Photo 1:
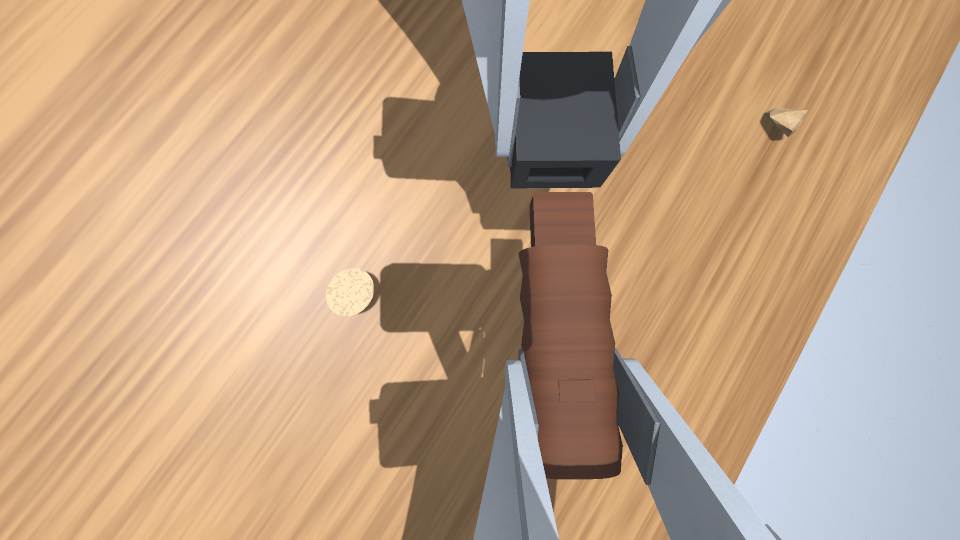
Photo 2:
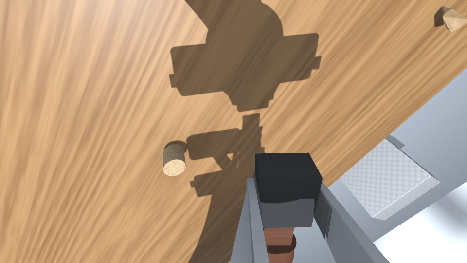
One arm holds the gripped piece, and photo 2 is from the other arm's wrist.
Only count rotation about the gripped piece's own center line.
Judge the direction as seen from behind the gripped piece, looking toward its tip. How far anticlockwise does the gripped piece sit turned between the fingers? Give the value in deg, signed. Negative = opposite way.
0

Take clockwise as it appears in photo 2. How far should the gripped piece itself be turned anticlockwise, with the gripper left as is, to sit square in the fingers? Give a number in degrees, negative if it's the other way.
0

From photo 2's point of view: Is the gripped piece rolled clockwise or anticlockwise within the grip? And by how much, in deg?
0°
